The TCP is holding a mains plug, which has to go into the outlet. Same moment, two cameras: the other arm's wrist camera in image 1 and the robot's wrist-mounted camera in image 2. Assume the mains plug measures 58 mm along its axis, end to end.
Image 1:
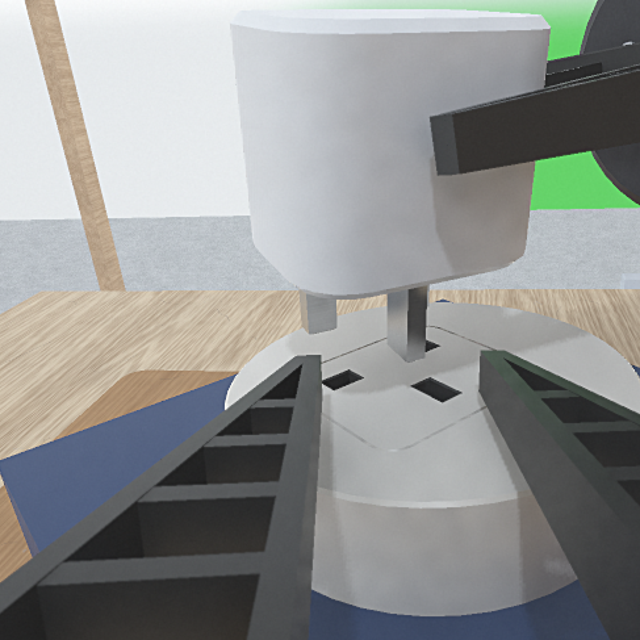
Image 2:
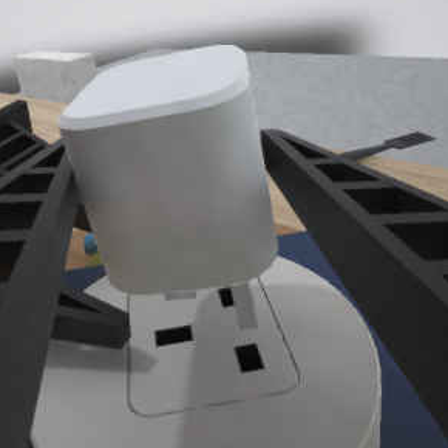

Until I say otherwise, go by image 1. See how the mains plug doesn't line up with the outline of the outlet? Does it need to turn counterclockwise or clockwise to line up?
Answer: counterclockwise
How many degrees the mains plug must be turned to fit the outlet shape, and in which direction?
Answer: 12° counterclockwise
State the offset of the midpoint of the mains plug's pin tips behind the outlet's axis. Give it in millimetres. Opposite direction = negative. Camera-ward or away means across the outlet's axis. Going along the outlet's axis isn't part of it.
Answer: +0.9
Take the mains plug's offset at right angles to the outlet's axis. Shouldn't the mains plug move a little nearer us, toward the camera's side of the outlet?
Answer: Yes
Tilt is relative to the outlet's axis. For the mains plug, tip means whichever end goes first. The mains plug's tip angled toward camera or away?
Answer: away
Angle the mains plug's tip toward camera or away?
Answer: toward
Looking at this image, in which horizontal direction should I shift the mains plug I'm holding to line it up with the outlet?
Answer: To the right.
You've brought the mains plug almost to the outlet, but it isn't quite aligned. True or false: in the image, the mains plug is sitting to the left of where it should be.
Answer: True
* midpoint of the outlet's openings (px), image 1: (411, 377)
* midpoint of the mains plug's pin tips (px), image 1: (387, 336)
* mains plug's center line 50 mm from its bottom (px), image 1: (388, 69)
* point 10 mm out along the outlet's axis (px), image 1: (409, 333)
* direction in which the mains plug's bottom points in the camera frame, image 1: [-0.01, 0.87, 0.50]
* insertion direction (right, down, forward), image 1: [0.05, 0.90, 0.43]
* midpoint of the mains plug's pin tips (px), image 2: (210, 292)
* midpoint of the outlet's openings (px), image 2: (202, 330)
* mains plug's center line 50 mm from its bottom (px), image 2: (166, 111)
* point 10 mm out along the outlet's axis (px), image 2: (198, 299)
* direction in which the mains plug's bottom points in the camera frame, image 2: [0.22, 0.91, 0.34]
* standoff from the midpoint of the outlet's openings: 9.0 mm
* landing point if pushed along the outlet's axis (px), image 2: (213, 320)
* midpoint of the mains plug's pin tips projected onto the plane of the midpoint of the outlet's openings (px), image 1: (390, 376)
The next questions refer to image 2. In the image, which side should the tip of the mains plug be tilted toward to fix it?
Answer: Left
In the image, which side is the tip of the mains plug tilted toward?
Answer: Right
